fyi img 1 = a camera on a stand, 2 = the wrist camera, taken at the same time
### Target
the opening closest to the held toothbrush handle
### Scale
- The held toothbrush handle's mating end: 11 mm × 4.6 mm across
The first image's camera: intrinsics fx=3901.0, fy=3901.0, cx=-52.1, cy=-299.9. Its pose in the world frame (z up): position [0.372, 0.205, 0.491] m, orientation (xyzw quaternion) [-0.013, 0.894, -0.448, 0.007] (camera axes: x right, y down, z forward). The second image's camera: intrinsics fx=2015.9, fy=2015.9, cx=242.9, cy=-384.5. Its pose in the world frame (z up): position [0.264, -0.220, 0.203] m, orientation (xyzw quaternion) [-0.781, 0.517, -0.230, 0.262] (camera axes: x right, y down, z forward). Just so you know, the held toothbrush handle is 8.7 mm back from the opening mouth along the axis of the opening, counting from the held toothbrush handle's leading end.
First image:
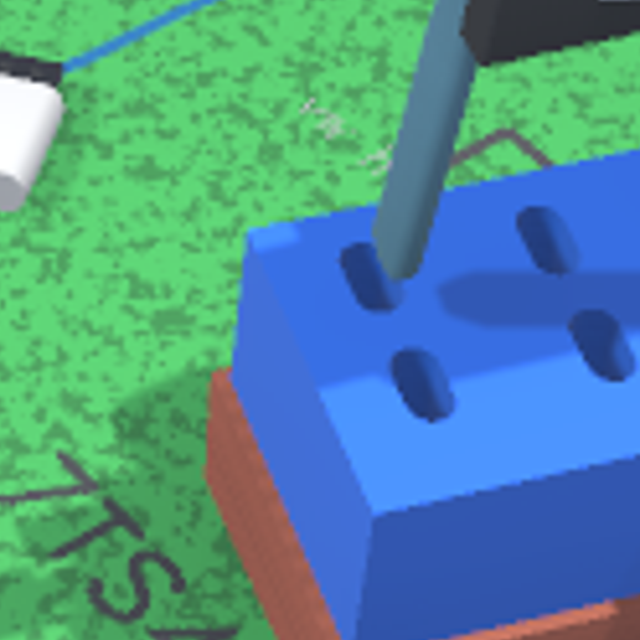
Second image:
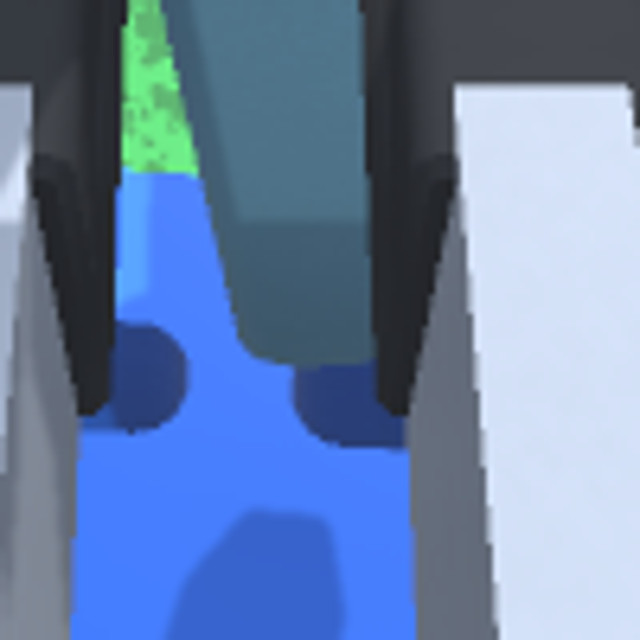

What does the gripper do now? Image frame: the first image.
Swing the held toothbrush handle's tail end 4° left and 3° to the far side, pivoting on its leading end. Turn it 4° clockwise, as seen from its tail end. Move the held toothbrush handle 2.6 mm left and 4.4 mm to the far side. Then guide it straight in.
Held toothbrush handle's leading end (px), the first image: (391, 265)
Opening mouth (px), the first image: (372, 277)
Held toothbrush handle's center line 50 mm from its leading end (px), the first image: (450, 54)
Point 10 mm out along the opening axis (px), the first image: (378, 234)
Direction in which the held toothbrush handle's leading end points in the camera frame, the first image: [-0.09, 0.70, 0.71]
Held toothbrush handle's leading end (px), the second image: (322, 345)
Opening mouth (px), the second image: (391, 392)
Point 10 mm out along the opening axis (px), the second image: (400, 338)
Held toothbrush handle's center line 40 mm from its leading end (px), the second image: (285, 81)
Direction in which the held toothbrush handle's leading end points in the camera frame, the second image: [0.08, 0.62, 0.78]
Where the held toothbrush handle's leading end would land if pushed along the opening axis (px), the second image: (318, 392)
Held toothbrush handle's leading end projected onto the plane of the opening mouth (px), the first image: (385, 302)
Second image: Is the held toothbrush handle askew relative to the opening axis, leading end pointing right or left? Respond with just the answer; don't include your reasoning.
Right
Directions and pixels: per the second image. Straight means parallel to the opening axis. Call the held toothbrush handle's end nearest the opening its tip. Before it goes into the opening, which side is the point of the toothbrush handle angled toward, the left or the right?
It's angled toward the right.
